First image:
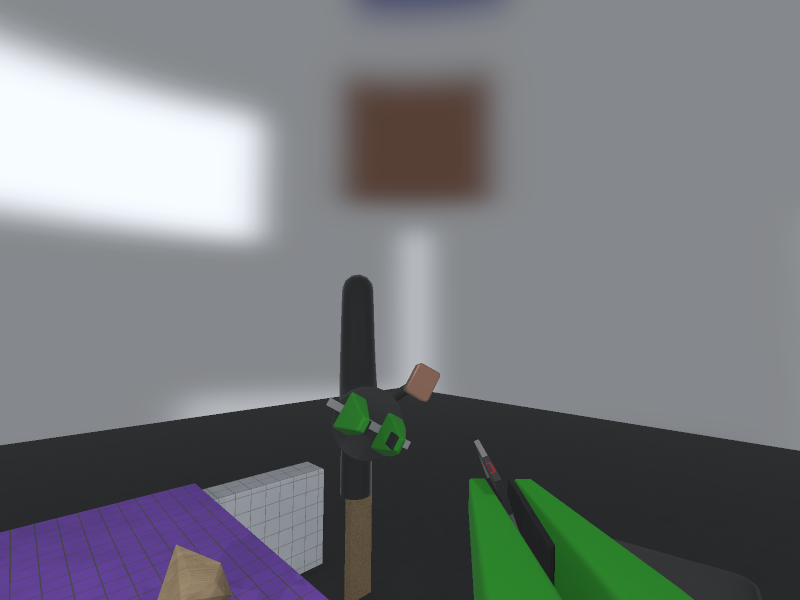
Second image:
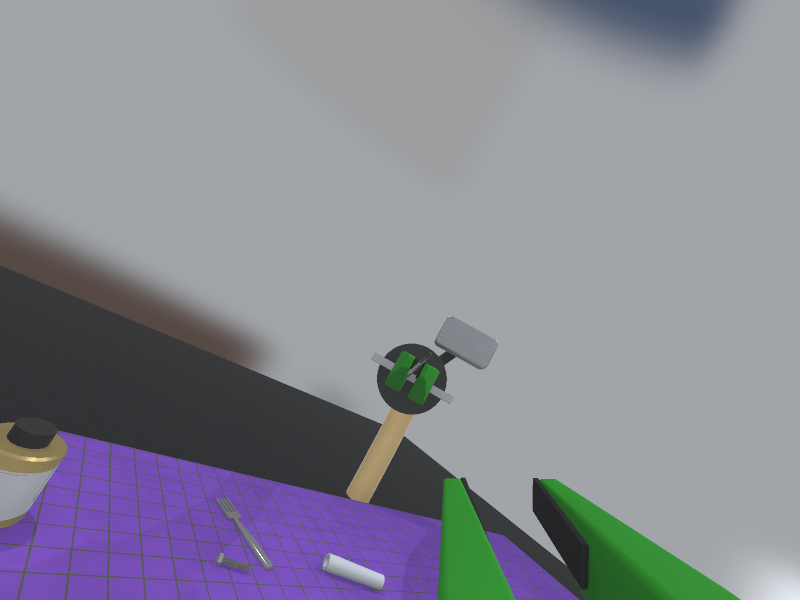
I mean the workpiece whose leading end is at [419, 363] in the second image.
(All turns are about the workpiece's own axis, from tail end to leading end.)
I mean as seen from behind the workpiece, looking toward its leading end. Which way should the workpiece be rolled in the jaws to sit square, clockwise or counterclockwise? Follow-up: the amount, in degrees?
20 degrees clockwise

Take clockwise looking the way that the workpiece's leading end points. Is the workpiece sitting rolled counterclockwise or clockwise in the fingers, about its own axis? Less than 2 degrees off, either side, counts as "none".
Counterclockwise

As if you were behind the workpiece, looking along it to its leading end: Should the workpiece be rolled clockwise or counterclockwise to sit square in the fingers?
Clockwise

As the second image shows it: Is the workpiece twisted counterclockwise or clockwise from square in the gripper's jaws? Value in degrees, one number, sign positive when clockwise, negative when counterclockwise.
20
